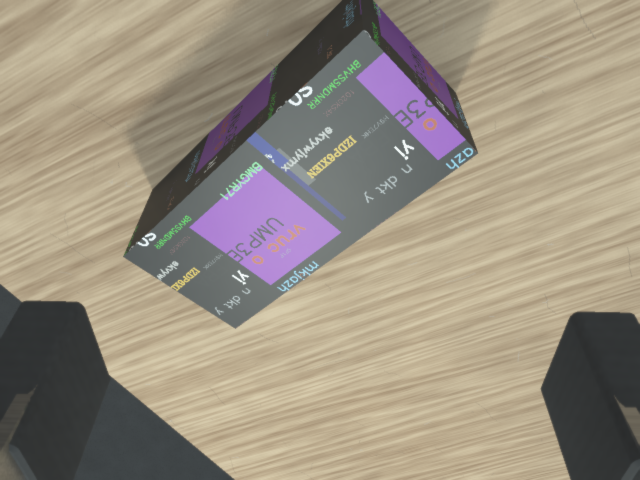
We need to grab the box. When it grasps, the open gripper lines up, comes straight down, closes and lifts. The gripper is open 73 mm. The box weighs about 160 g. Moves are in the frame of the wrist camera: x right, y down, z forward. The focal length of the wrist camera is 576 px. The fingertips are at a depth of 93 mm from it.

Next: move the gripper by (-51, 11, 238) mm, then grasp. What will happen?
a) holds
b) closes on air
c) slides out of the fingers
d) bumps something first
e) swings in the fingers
c

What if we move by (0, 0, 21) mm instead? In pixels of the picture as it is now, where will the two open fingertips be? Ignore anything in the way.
(140, 324) and (509, 331)

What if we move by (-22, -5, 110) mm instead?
(155, 272) and (363, 276)
